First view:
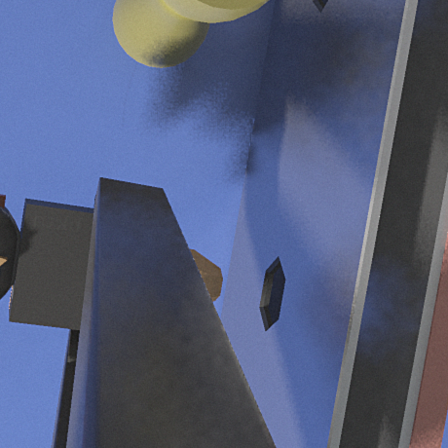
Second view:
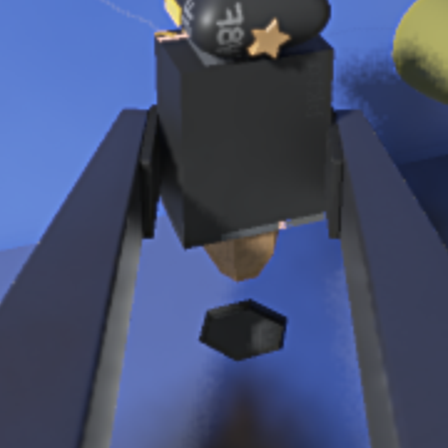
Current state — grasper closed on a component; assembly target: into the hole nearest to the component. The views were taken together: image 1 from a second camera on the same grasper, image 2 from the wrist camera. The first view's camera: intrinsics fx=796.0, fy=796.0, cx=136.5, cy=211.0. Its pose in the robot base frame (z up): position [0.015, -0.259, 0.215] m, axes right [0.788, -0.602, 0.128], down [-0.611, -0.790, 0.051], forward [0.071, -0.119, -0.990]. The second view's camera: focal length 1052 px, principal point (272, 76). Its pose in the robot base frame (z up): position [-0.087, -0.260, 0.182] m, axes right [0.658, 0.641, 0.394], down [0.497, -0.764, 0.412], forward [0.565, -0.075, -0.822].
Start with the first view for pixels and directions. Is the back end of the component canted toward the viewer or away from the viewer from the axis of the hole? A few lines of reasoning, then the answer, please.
If it were straight, the component would be seen about 76° from end-on
It's seen about 73° from end-on
Its back end leans 76 - 73 = 3° toward the viewer, so its tip points away from the viewer
So: Toward
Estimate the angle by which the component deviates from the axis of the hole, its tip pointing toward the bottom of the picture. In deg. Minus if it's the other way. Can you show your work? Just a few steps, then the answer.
Tip at (217, 284)
30 mm back along its center line: (87, 267)
If it were straight, that would be at (87, 264)
The difference has a component of 2.4 px toward the bottom of the picture
At about 4.55 px/mm, that's 2.4 / 4.55 = 0.5 mm
Its back end leans asin(0.5 / 30) = 1° that way, so its tip points toward the top of the picture
So: -1
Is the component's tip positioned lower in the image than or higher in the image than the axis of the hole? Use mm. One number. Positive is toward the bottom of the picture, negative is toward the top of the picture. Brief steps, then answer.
Tip at (217, 284), hole at (271, 293)
Gap along the axis ≈ 12.3 mm
Pushed straight in, it lands at (269, 292)
Its miss has a component of 1.0 px toward the top of the picture
Scale that way ≈ 4.41 px/mm
Offset = 1.0 / 4.41 = 0.2 mm
So: -0.2
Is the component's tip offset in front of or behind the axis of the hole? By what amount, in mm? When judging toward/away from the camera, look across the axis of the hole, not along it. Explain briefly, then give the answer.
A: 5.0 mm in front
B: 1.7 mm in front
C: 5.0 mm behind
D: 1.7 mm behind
The first view: tip at (217, 284), hole at (271, 293)
The second view: tip at (241, 268), hole at (243, 329)
Let g be the gap along the axis, d the offset away from the first view's camera, and s the offset downward in the first view
s ≈ -0.2 mm
In the first view it looks 12.2 mm out along the axis: 0.95 g + 0.31 d = 12.2
In the second view it looks -0.6 mm across the axis (right is positive): -0.47 d - 0.88 s = -0.6
Solving: g = 12.3 mm, d = 1.7 mm
So: D
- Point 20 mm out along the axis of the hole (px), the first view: (186, 280)
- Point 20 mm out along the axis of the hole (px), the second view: (244, 237)
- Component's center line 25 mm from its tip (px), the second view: (242, 149)
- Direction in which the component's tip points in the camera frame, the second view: [-0.02, 0.88, 0.48]
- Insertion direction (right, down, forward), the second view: [-0.02, 0.90, 0.44]
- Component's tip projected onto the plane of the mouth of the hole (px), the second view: (240, 323)
